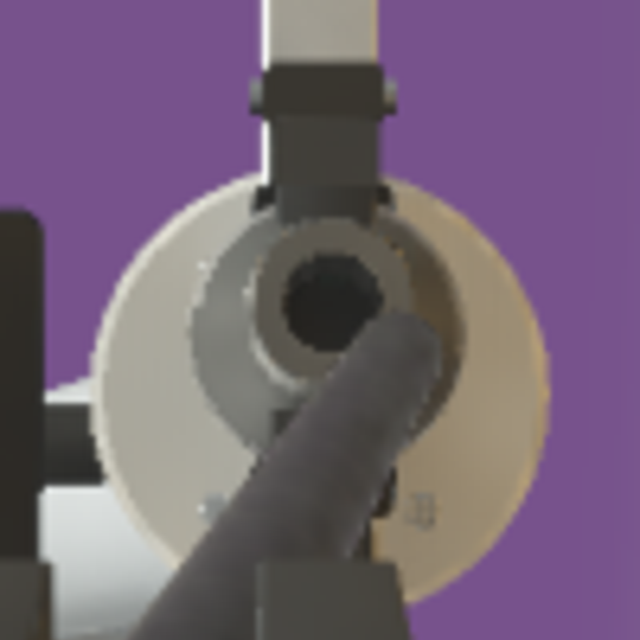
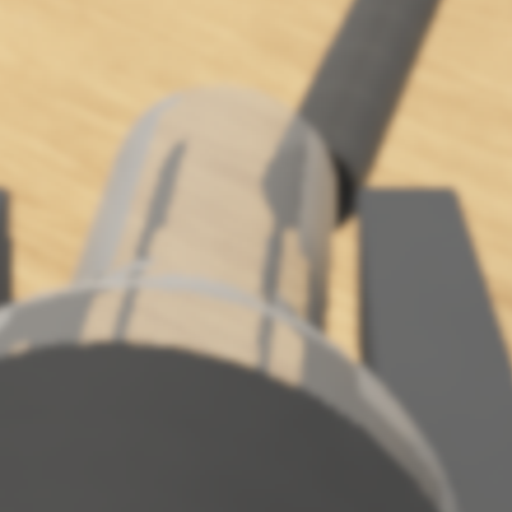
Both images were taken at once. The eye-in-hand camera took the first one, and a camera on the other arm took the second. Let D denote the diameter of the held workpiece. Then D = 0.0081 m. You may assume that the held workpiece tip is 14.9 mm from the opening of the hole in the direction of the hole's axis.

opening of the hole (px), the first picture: [332, 302]
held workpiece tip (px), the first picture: [398, 356]
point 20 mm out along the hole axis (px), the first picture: [334, 287]
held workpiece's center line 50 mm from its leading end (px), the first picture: [339, 450]
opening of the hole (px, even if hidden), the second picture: [223, 190]
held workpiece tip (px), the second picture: [311, 190]
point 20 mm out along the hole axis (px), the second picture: [241, 100]
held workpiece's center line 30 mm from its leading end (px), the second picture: [379, 40]
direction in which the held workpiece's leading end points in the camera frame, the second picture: [-0.22, 0.36, -0.91]
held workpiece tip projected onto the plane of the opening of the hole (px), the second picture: [304, 265]
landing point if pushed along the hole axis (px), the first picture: [392, 363]

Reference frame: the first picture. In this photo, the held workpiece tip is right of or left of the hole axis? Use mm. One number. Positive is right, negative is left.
5.7

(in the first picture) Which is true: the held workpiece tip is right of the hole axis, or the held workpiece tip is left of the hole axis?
right

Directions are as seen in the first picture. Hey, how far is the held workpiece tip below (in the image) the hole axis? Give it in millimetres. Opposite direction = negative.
5.8

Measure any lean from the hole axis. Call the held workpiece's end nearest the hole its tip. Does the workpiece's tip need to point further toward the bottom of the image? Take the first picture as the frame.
Yes

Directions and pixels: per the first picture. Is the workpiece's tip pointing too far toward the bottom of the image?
No

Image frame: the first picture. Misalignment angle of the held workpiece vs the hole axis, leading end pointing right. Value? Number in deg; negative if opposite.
7

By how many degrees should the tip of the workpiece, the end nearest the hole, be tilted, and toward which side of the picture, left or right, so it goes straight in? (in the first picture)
7° to the left
